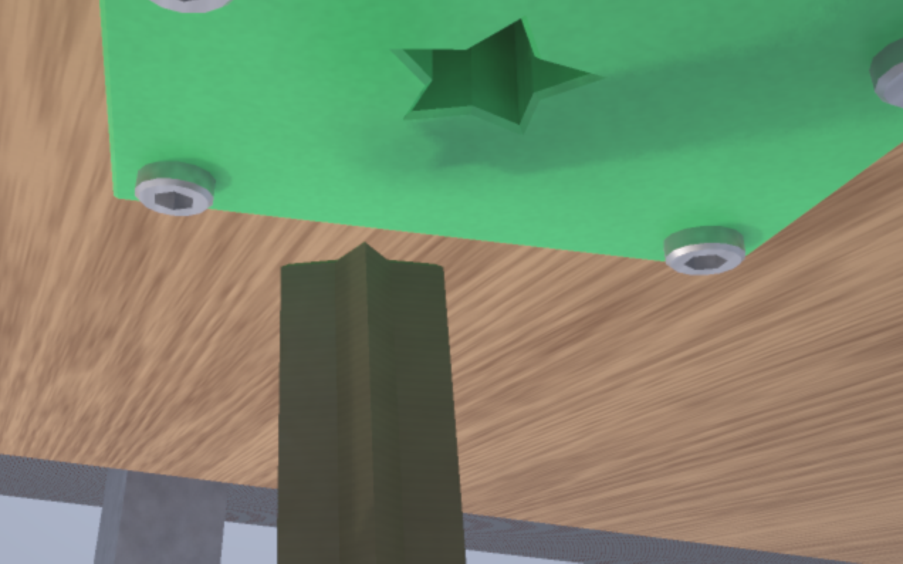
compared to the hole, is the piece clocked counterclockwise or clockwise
counterclockwise
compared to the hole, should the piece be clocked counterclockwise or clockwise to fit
clockwise
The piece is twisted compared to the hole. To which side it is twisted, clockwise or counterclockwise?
Counterclockwise
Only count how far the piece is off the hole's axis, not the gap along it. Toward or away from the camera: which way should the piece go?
Toward the camera
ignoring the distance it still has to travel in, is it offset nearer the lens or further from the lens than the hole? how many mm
further from the lens, 11.7 mm
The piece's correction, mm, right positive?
8.9 mm
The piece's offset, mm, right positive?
-8.9 mm
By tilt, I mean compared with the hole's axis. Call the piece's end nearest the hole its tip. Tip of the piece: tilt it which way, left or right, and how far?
3.7° to the right
